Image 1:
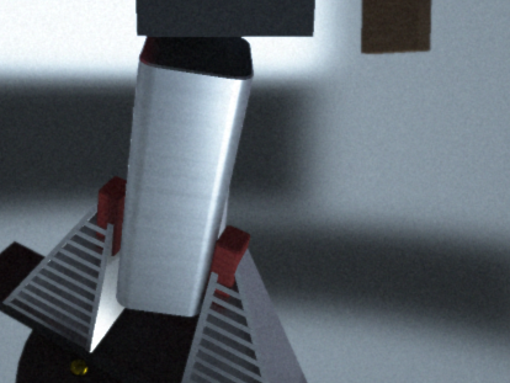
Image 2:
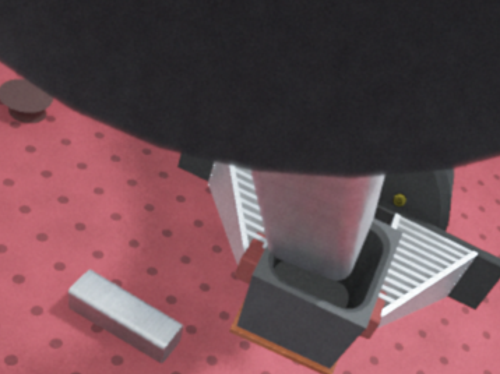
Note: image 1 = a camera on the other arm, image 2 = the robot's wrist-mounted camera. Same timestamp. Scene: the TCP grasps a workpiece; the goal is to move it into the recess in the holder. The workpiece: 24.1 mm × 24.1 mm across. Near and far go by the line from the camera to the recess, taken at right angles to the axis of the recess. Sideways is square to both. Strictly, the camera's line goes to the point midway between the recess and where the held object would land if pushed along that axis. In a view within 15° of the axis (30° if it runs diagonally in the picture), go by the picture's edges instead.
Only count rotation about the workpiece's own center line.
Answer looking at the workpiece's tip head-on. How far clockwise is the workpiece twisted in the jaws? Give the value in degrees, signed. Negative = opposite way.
-23

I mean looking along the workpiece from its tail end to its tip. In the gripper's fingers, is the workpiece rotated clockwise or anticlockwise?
Clockwise

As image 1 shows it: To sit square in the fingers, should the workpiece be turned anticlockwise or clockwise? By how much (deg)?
23° clockwise
